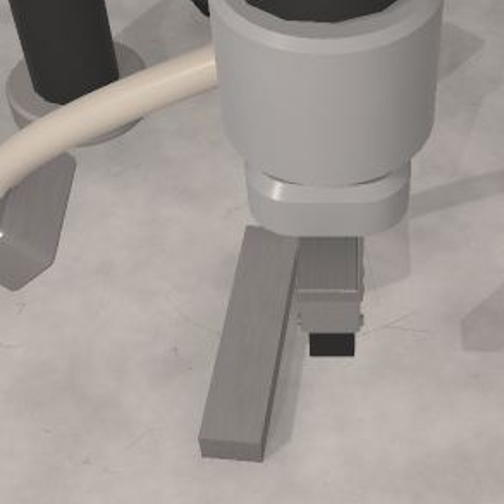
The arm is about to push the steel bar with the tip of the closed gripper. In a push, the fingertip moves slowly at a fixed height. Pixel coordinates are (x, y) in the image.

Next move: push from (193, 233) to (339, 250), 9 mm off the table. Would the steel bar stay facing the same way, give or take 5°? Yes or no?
No

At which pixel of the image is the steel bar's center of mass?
(253, 336)

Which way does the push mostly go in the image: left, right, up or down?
right
